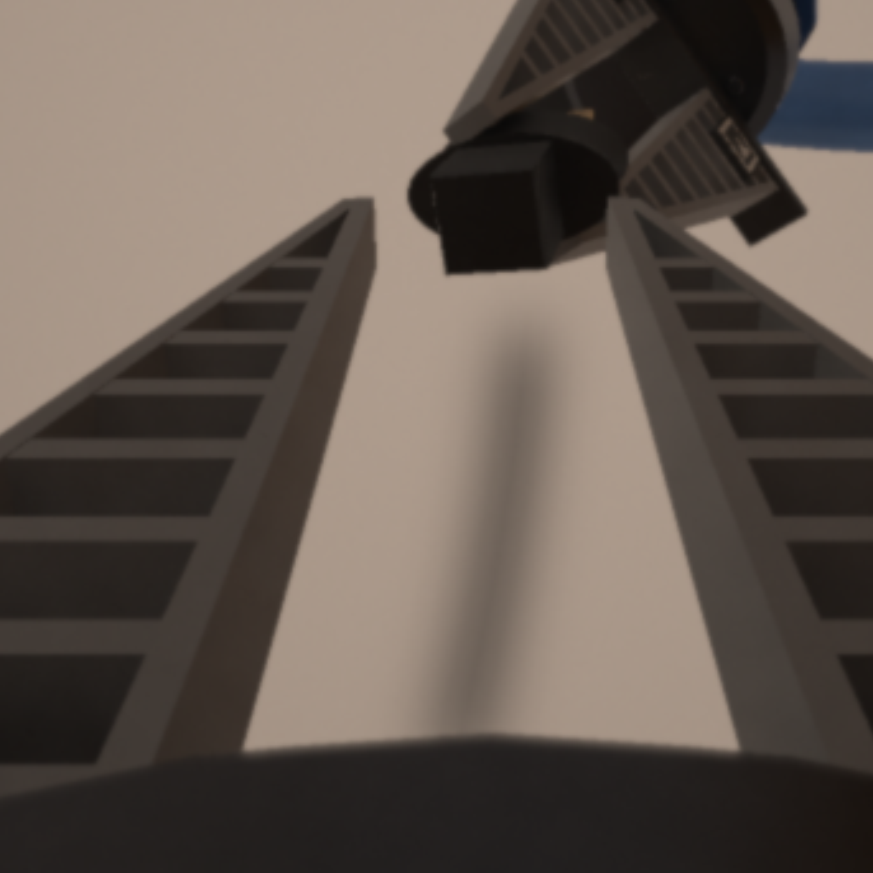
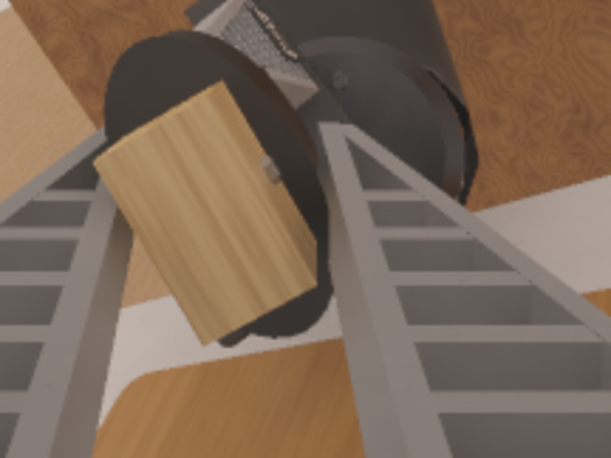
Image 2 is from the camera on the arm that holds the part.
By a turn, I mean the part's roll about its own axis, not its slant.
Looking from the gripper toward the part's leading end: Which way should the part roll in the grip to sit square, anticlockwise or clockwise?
Clockwise
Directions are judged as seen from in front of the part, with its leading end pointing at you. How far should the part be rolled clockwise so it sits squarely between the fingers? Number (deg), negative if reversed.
-30
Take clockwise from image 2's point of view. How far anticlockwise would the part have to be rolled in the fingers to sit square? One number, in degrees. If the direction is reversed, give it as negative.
-30
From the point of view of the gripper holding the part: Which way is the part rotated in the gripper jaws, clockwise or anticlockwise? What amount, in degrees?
30 deg anticlockwise
